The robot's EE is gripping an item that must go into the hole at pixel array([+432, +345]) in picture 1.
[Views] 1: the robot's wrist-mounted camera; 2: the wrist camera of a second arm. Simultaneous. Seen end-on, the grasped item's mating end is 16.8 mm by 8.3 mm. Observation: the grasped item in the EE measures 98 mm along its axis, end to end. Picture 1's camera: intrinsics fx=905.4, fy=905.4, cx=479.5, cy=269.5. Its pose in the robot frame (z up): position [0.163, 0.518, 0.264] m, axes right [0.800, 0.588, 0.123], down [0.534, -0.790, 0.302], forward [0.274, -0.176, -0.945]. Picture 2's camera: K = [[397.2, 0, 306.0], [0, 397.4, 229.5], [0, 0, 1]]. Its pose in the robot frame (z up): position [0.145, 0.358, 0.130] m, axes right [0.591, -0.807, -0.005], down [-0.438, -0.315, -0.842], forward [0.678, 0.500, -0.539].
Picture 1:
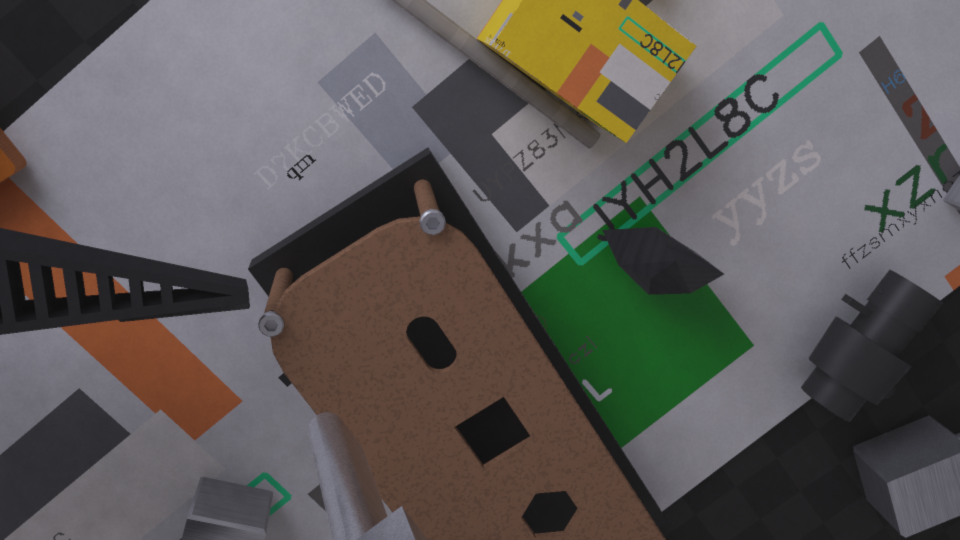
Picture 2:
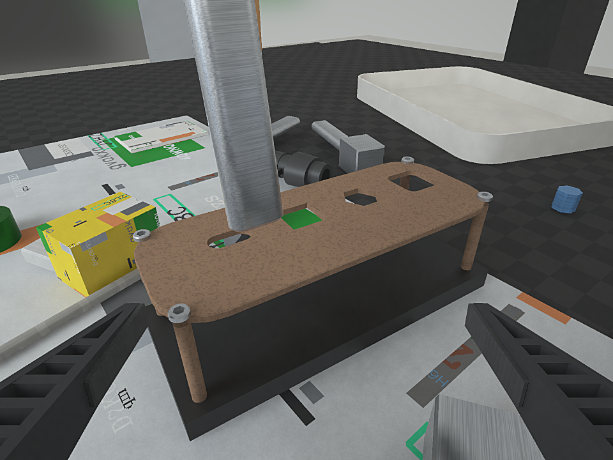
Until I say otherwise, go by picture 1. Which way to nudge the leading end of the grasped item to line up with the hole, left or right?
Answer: Right
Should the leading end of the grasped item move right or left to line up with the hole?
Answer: Right
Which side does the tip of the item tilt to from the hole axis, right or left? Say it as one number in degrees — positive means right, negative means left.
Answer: -8
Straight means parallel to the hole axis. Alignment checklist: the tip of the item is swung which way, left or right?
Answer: left
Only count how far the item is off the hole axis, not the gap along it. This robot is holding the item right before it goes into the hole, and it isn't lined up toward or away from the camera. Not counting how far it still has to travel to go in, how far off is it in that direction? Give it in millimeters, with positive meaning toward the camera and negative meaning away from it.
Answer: -14 mm
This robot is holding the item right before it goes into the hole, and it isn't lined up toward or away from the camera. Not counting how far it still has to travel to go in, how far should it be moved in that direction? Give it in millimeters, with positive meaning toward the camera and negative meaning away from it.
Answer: +14 mm
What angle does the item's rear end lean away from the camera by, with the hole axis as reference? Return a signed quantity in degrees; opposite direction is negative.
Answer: -5
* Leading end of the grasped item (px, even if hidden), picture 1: [336, 440]
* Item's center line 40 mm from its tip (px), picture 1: [358, 518]
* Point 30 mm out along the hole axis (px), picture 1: [441, 395]
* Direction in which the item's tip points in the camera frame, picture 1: [-0.26, -0.20, 0.94]
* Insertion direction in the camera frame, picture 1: [-0.12, -0.30, 0.95]
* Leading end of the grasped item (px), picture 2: [257, 223]
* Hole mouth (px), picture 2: [229, 237]
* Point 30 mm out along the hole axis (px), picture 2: [219, 163]
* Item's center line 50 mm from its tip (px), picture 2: [225, 33]
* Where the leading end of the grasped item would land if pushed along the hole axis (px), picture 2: [261, 280]
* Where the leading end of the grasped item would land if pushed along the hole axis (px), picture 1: [338, 400]
